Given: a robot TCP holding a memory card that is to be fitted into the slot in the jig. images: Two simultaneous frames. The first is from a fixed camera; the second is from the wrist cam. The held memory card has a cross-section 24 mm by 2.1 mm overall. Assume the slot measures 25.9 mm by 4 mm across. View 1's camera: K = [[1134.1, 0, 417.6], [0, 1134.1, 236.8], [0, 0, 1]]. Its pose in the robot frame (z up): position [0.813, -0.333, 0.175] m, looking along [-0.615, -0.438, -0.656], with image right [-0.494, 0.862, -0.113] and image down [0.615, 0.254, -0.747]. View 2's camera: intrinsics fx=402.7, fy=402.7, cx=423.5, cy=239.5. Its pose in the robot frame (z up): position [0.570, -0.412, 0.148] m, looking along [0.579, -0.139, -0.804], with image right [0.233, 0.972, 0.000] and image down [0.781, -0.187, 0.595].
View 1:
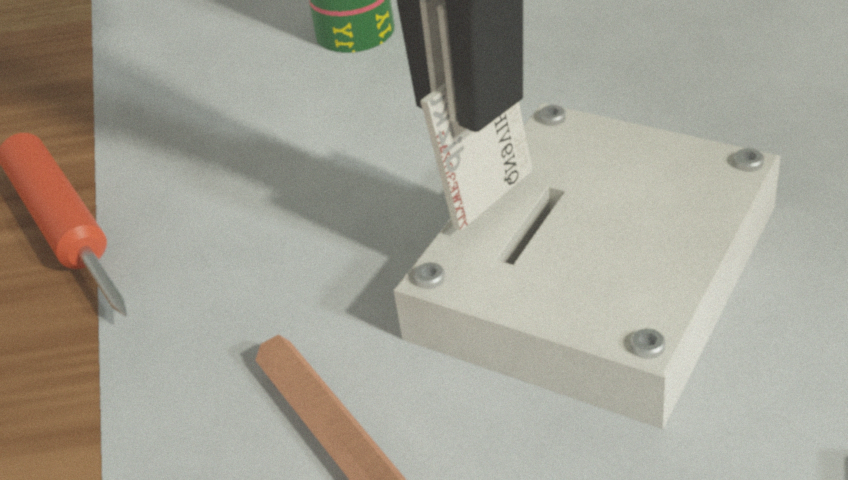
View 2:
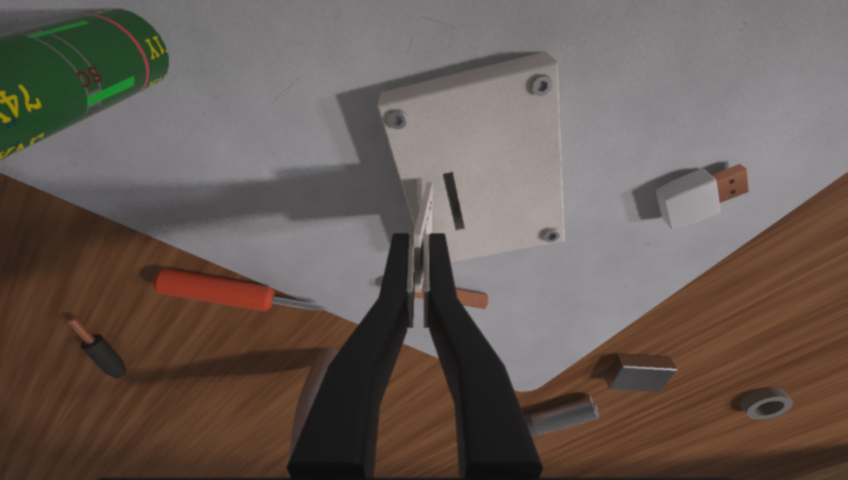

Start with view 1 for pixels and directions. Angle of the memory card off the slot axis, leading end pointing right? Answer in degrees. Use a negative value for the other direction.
7
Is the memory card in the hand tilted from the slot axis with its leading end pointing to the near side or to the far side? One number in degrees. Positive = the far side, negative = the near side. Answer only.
-4
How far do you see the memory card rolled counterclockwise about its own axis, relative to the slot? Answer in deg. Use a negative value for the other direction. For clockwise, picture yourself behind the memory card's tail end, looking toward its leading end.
-13
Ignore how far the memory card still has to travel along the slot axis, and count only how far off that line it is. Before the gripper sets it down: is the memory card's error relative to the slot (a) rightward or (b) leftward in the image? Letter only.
b
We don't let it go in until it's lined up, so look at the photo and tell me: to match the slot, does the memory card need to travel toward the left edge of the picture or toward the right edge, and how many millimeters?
Toward the right edge, 7.6 mm
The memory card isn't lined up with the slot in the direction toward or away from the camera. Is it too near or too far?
Too far
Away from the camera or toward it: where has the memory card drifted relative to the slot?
Away from it
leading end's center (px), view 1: [494, 199]
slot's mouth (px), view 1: [531, 223]
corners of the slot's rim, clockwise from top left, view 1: [548, 186], [565, 190], [513, 264], [495, 259]
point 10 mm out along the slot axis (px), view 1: [529, 187]
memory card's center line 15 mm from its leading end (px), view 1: [480, 141]
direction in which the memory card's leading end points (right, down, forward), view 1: [0.22, 0.78, 0.59]
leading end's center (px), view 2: [429, 209]
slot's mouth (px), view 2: [453, 202]
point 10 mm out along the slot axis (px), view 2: [455, 217]
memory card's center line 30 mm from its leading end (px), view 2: [418, 261]
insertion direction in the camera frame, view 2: [0.00, -0.60, 0.80]
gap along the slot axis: 3.1 mm
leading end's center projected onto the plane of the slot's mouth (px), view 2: [429, 205]
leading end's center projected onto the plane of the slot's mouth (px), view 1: [495, 210]
